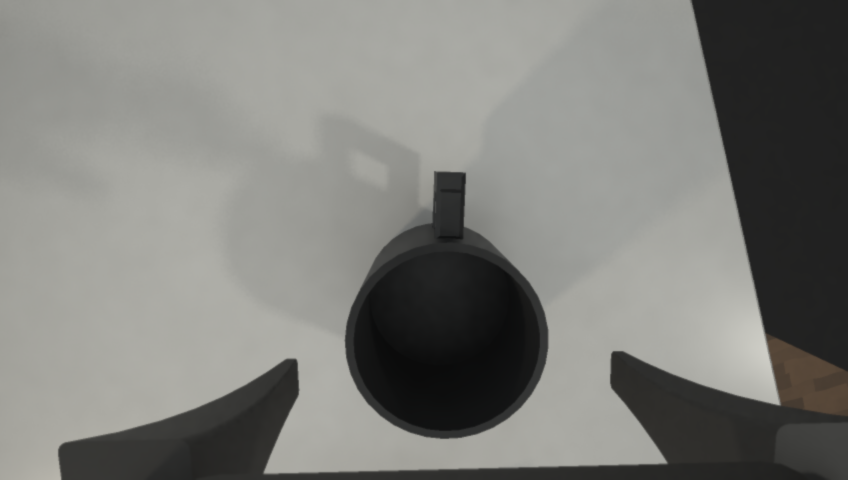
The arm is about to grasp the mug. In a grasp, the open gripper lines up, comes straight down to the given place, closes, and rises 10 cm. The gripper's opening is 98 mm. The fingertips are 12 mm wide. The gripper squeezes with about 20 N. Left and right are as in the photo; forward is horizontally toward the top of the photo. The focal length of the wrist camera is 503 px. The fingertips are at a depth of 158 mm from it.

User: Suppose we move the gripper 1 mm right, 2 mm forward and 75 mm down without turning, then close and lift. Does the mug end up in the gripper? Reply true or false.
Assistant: true

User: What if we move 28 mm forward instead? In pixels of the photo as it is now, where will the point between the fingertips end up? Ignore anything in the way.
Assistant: (455, 284)

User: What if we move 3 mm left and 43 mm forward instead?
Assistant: (444, 236)

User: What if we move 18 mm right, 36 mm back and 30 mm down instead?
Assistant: (496, 430)

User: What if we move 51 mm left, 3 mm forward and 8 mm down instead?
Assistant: (298, 354)
